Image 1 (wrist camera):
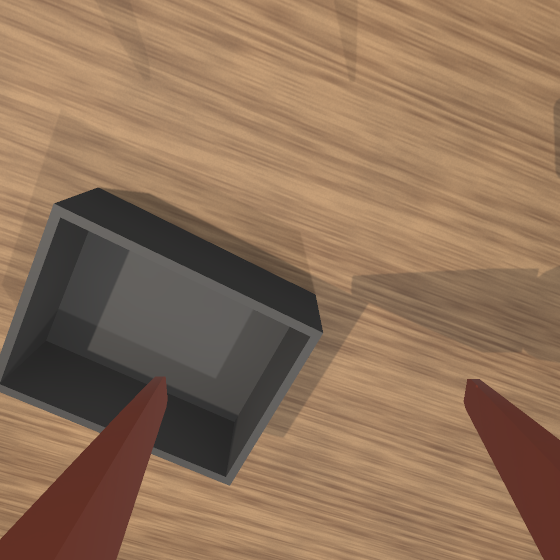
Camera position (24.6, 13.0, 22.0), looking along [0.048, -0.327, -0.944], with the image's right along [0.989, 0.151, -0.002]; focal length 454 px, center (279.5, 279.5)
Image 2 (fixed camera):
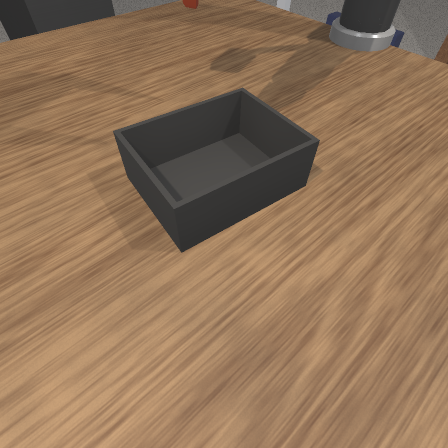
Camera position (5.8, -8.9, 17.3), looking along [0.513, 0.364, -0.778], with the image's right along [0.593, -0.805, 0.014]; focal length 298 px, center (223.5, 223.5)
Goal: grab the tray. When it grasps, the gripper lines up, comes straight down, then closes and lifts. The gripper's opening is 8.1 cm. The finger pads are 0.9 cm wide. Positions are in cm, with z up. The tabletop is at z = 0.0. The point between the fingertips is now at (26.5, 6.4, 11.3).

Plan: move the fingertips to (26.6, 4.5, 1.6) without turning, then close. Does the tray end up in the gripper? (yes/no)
yes

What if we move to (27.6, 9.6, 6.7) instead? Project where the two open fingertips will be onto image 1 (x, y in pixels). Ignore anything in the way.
(236, 237) and (471, 239)

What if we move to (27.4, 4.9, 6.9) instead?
(213, 359) and (430, 360)

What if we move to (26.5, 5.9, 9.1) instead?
(182, 362) and (434, 363)

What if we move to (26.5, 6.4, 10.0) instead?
(174, 363) and (446, 365)

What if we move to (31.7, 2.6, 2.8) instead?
(310, 370) and (478, 371)

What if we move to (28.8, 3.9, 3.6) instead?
(253, 346) and (433, 347)
